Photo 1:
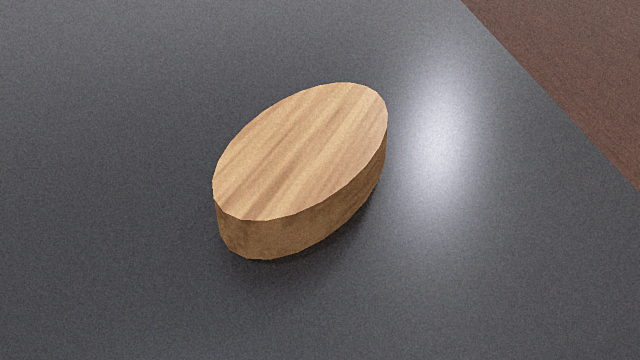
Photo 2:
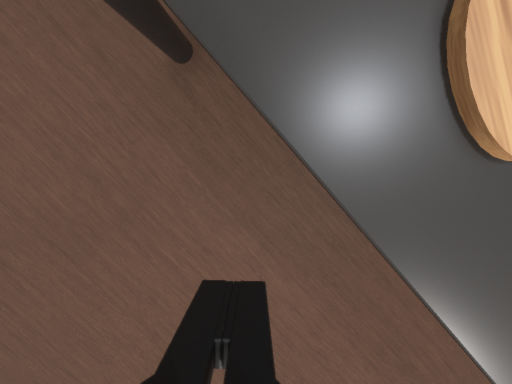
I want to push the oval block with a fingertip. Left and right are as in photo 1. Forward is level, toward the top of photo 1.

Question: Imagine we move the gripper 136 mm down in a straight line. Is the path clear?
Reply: No.
